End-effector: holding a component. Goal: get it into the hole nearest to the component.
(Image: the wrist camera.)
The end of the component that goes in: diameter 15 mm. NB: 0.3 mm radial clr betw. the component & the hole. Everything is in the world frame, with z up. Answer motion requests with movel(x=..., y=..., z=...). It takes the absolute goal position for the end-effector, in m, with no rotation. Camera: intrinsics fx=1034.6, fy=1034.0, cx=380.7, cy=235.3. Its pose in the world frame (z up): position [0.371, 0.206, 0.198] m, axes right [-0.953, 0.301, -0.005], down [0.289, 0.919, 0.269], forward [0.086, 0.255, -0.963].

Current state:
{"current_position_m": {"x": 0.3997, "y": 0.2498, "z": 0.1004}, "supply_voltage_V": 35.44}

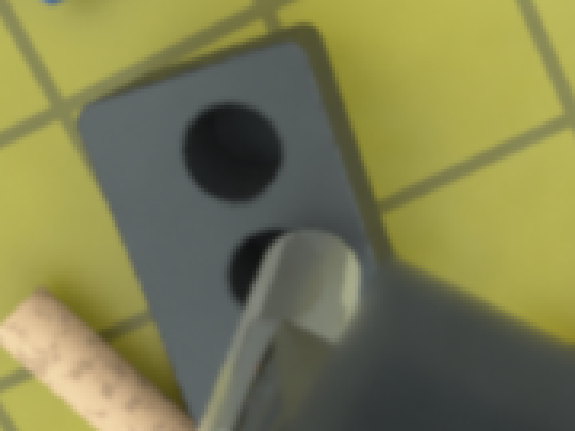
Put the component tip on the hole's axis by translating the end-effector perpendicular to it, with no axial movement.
movel(x=0.4063, y=0.2504, z=0.1004)
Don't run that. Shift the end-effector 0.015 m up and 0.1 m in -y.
movel(x=0.3997, y=0.1498, z=0.1154)
